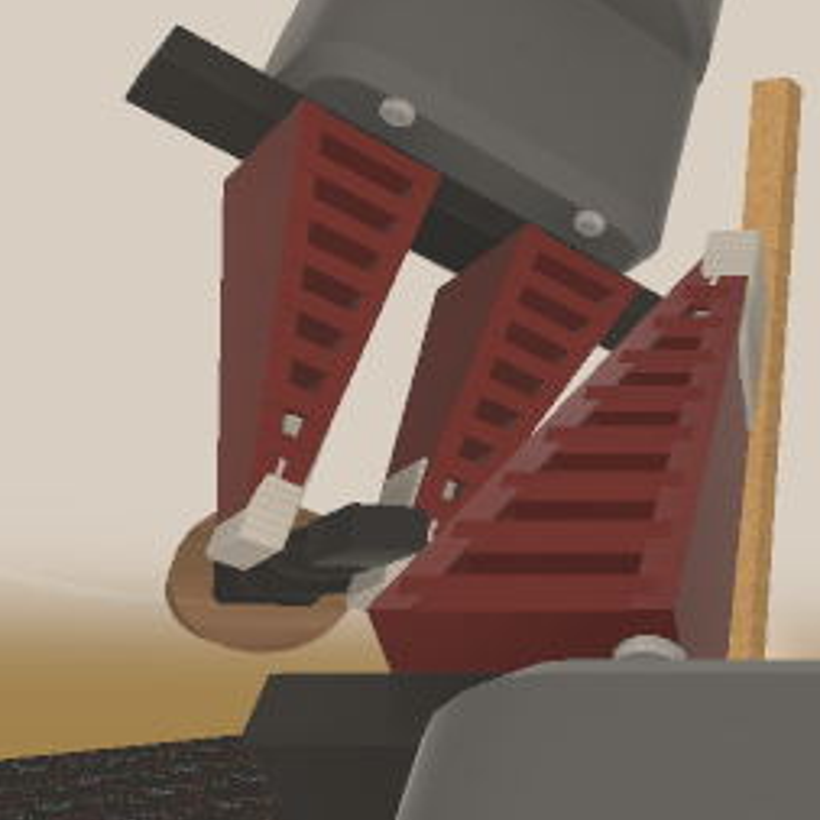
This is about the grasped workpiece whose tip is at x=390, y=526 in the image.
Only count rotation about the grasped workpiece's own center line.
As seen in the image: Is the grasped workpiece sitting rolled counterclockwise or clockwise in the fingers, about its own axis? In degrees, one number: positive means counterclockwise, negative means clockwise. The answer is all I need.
19
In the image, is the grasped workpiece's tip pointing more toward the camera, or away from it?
Toward
